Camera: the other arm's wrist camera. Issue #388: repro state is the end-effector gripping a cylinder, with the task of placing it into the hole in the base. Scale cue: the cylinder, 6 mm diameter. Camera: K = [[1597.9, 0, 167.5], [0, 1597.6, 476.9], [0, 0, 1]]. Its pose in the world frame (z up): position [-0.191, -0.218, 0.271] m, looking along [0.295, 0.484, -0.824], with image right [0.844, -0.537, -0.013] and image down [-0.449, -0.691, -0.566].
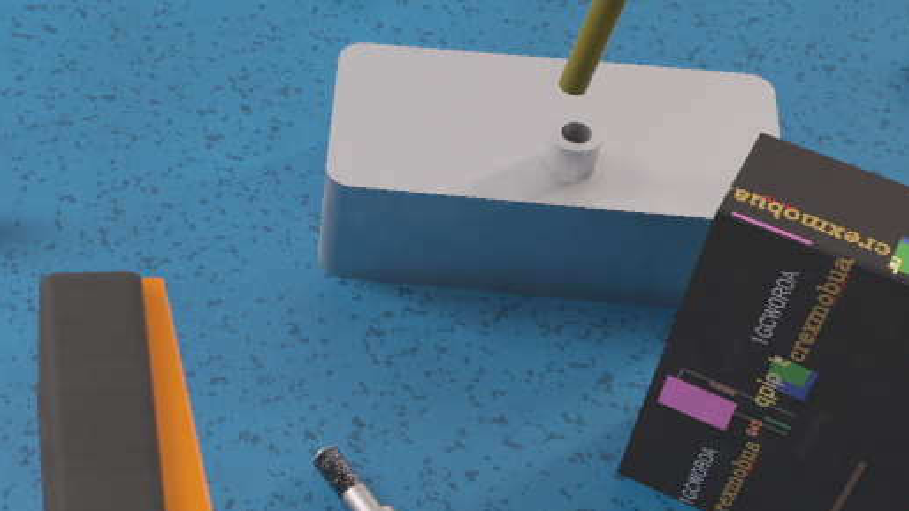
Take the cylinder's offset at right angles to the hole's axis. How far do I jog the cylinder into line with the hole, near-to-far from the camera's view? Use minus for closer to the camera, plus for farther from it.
-1.3 mm

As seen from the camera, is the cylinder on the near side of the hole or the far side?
far

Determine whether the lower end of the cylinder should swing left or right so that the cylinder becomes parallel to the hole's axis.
right

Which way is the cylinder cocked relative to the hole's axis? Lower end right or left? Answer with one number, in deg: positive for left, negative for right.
+8

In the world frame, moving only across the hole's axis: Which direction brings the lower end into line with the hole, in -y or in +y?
-y

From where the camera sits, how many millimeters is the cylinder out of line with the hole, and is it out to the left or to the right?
3.2 mm, to the left

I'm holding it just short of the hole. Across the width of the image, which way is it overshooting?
To the left.

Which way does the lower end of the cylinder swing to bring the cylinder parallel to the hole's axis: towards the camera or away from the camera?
away

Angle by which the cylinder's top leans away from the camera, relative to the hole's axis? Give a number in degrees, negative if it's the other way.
+4

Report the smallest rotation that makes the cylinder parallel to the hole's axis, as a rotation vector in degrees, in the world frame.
[-3, -8, 0]

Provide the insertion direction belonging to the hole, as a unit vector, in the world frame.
[0.00, 0.00, -1.00]

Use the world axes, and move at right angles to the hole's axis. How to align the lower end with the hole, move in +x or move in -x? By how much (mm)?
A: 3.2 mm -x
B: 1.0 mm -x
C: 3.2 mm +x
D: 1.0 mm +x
D
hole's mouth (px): (576, 132)
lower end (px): (572, 87)
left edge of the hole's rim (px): (561, 129)
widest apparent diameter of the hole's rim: 31 px
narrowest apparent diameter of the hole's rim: 21 px
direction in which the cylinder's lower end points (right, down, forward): [-0.14, 0.58, 0.80]
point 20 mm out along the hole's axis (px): (596, 57)
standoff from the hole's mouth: 10.4 mm
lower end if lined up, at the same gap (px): (586, 94)
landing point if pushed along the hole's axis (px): (562, 125)
